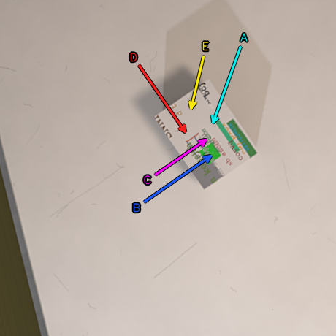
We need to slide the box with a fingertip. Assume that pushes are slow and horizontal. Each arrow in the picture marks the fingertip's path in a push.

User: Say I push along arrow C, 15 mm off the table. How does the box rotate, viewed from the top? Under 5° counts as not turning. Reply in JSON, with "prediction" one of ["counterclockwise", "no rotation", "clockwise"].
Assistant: {"prediction": "no rotation"}

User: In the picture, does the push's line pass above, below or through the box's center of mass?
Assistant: Through it

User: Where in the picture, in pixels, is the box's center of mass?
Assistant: [207, 137]

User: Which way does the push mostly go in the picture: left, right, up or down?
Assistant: right

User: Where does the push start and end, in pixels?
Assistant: From [155, 174] to [205, 139]
